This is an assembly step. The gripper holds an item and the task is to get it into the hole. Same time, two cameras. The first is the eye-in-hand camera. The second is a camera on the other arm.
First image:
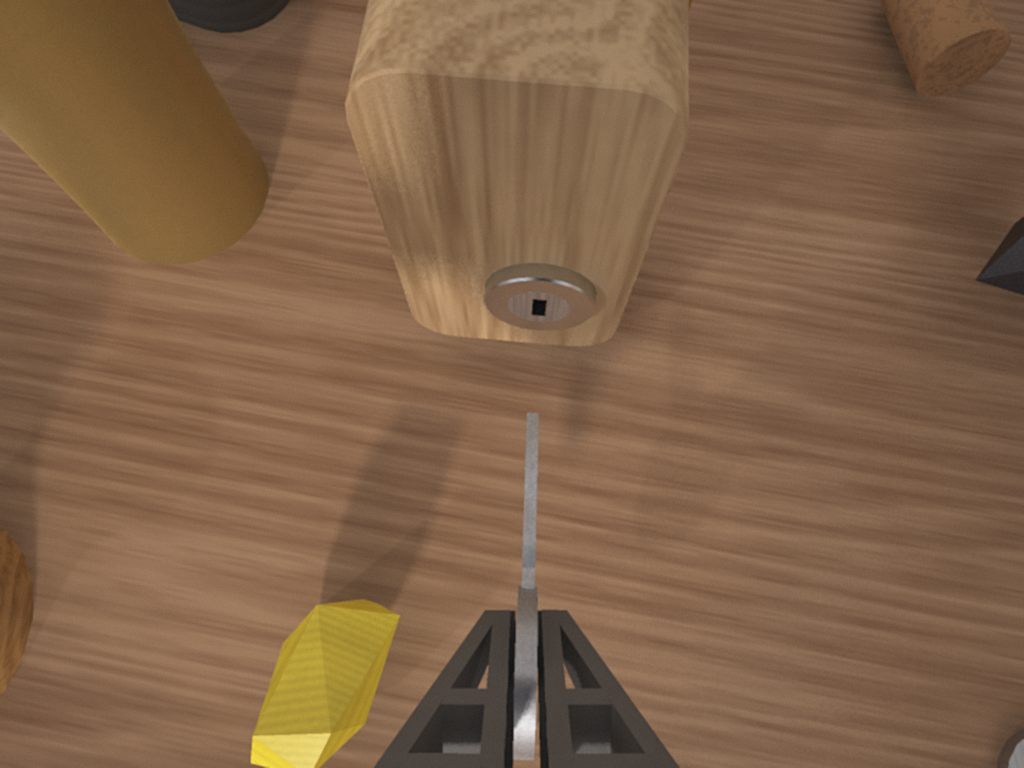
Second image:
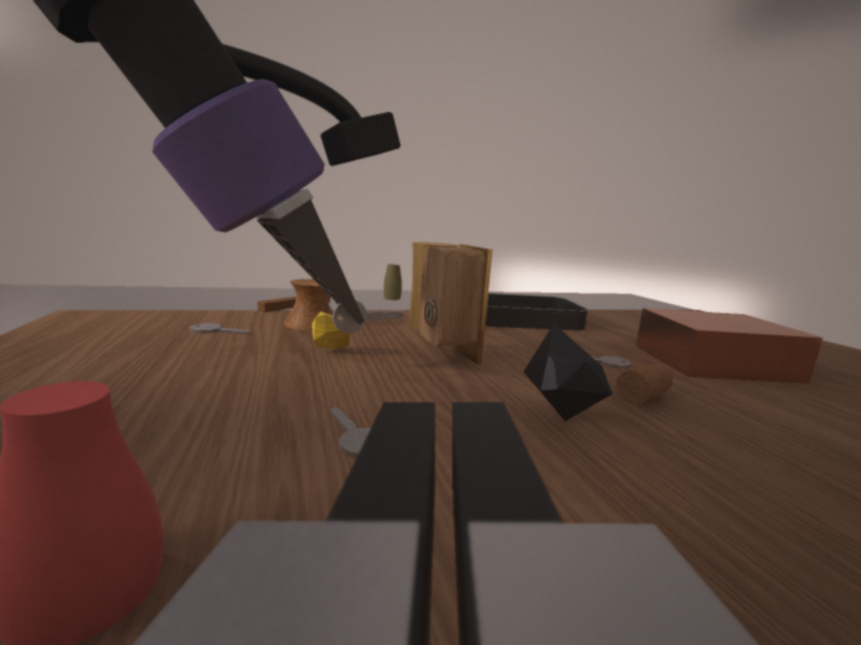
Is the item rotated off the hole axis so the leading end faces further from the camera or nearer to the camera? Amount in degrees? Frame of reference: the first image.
0°
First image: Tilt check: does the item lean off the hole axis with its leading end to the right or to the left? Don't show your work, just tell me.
Left
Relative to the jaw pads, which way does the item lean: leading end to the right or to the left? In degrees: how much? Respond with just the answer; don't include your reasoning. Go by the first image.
Right, 2°
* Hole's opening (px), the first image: (539, 307)
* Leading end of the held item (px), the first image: (532, 414)
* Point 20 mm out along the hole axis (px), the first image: (530, 403)
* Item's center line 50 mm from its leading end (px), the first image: (524, 714)
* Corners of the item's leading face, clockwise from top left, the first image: (527, 412), (538, 412), (538, 415), (527, 415)
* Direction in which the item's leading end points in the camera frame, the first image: [0.03, -0.94, 0.33]
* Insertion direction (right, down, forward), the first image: [0.09, -0.94, 0.33]
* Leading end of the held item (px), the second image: (403, 314)
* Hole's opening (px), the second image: (428, 313)
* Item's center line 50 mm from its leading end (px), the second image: (341, 316)
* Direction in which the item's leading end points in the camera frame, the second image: [0.89, -0.05, 0.45]
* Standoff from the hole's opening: 22.1 mm
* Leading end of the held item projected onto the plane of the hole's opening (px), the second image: (429, 313)
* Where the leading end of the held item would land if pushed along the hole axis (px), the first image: (541, 307)
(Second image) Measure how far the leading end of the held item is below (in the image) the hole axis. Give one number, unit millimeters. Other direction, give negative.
0.1
